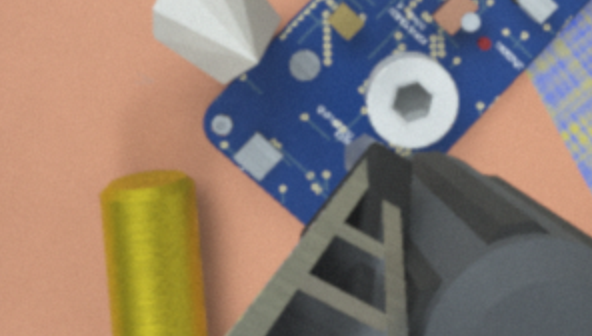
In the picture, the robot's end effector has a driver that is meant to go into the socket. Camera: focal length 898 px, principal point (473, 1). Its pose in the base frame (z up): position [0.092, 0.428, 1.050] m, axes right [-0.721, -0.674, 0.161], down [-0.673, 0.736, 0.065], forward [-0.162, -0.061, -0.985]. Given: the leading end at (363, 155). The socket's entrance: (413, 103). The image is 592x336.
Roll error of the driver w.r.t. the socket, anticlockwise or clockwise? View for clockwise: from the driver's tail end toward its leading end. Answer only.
Anticlockwise
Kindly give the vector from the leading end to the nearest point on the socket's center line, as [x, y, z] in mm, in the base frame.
[-2.6, -14.9, 0.0]
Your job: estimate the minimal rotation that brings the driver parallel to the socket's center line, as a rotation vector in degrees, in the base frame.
[-7, 2, 0]
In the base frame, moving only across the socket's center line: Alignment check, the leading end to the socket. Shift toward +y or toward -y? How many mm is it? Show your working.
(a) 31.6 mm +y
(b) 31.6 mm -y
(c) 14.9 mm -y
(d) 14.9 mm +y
Move to the right ≈ 12.1 mm, along [-0.73, -0.68, 0.00]
Move toward the bottom of the picture ≈ -9.1 mm, along [-0.68, 0.73, 0.00]
y: 12.1 × -0.68 + -9.1 × 0.73 = -14.9 mm
Answer: c
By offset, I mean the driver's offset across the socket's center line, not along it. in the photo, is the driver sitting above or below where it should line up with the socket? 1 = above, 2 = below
2
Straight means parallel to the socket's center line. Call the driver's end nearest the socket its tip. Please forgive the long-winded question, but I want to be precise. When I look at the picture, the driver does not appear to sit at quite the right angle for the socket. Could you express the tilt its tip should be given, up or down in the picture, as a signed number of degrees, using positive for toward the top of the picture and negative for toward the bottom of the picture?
+4°
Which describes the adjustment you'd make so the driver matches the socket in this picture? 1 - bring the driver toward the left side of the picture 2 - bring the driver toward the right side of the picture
2
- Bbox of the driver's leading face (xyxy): [347, 137, 380, 173]
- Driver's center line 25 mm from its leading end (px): (381, 176)
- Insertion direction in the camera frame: [-0.16, -0.07, 0.98]
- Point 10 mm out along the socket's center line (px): (417, 111)
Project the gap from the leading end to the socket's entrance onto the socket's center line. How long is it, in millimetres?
Hard to tell when looking along the axis: roughly 0 to 17 mm. A look from the side would help.
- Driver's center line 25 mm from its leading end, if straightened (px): (369, 186)
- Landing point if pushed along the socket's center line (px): (361, 143)
